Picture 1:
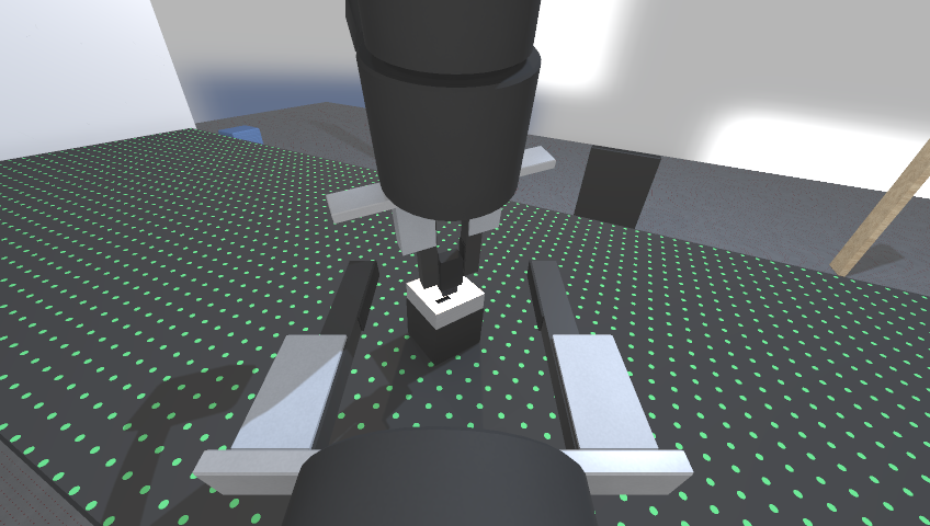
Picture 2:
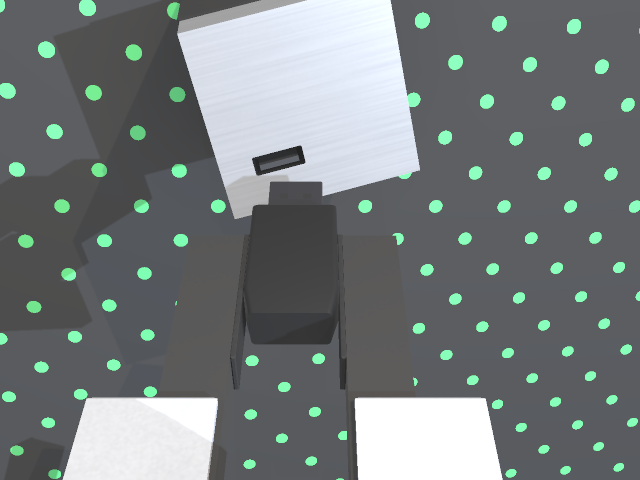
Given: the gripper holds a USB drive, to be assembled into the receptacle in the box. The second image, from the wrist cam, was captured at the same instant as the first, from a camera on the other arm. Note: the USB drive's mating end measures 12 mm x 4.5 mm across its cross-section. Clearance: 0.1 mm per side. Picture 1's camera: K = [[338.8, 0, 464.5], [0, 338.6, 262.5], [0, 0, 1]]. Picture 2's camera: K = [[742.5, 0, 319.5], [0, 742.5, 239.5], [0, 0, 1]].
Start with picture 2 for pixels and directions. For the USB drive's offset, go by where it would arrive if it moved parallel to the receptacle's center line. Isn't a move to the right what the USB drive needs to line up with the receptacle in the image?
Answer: No
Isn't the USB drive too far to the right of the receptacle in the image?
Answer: Yes
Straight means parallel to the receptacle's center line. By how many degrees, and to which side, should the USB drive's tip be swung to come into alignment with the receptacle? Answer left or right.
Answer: 11 degrees, left
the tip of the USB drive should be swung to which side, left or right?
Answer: left
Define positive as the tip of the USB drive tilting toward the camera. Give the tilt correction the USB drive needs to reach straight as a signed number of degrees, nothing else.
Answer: -12
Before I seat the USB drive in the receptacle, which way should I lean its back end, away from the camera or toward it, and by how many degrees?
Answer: Toward the camera, by 12 degrees.
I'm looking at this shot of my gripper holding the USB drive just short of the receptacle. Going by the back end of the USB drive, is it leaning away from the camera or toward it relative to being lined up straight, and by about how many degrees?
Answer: Away from the camera, 12°
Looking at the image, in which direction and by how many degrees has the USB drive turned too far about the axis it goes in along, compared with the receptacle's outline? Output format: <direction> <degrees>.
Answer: clockwise 12
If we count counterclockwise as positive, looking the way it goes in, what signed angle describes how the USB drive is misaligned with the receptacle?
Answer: -12°
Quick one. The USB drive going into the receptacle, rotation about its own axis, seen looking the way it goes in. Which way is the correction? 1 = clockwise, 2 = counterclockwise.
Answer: 2
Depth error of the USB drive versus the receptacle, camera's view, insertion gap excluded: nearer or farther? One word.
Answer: farther
